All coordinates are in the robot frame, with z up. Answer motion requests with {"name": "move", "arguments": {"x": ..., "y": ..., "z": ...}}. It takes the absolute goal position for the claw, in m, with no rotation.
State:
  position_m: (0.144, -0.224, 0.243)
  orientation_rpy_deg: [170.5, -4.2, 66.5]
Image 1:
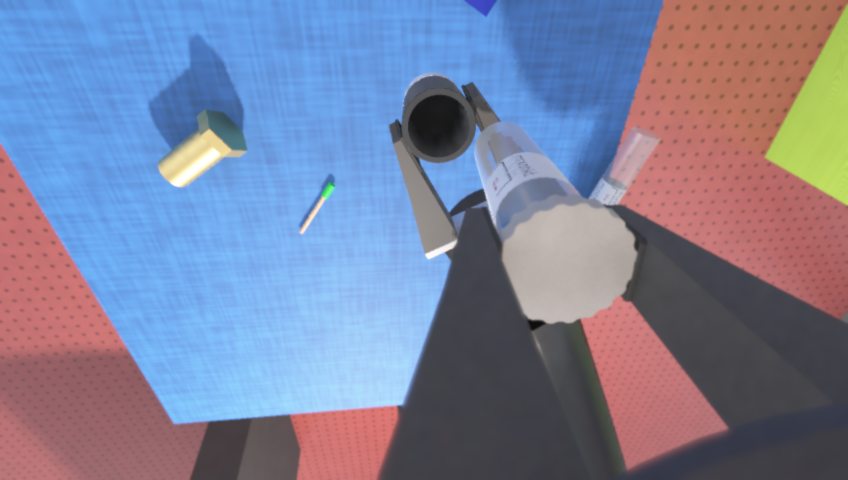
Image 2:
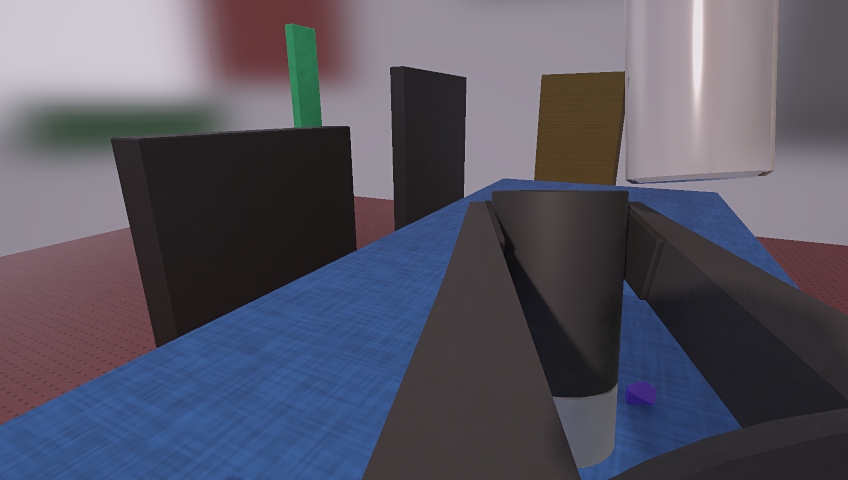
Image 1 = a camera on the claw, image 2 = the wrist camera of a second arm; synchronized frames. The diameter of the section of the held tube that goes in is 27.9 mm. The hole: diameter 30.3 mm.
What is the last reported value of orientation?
[170.5, -4.2, 66.5]
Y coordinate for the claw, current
-0.224 m
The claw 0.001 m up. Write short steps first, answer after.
Now at (0.144, -0.224, 0.243)
Move by (0.000, 0.000, 0.001)
x: 0.144 + 0.000 = 0.144
y: -0.224 + 0.000 = -0.224
z: 0.243 + 0.001 = 0.244
Answer: {"name": "move", "arguments": {"x": 0.144, "y": -0.224, "z": 0.244}}
